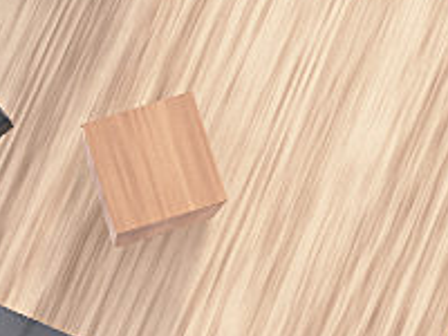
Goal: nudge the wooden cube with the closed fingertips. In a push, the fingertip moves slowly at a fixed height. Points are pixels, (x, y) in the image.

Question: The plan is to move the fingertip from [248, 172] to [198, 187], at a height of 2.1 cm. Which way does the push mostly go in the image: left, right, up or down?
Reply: left

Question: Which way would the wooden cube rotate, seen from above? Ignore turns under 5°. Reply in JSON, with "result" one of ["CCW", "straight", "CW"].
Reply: {"result": "CW"}
